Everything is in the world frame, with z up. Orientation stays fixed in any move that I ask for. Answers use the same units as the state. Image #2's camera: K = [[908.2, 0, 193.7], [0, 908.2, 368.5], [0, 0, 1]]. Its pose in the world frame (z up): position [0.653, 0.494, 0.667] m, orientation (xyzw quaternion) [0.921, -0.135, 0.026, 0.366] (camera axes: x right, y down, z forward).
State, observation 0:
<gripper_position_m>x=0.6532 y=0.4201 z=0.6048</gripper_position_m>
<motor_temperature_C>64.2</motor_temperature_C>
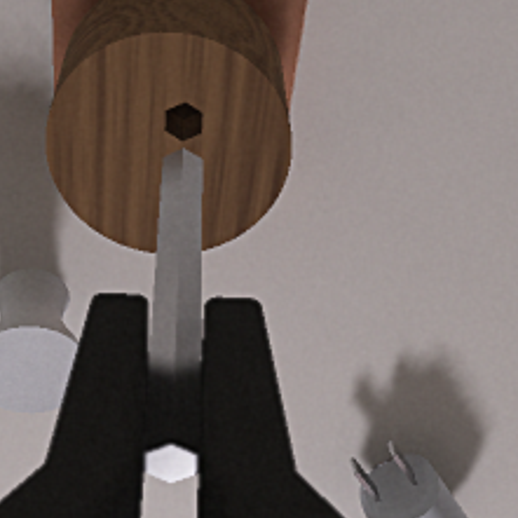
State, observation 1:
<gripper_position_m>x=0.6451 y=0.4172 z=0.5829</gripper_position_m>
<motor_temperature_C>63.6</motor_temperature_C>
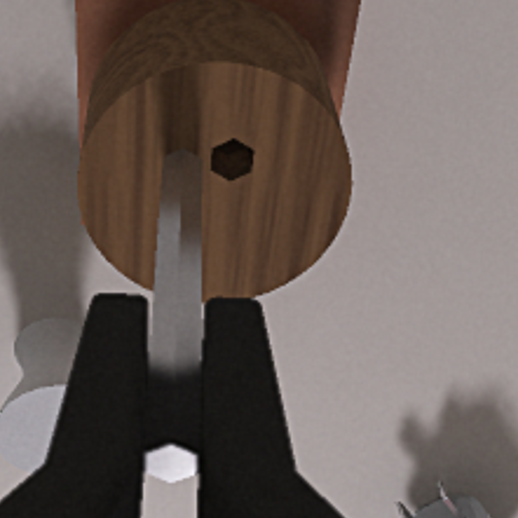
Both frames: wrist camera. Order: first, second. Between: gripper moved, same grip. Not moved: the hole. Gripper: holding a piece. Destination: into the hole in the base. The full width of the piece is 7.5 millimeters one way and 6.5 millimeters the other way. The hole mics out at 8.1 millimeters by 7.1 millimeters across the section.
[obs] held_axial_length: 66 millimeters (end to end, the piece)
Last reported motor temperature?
63.6 C
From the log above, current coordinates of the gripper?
x=0.6451 y=0.4172 z=0.5829
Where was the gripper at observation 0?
x=0.6532 y=0.4201 z=0.6048
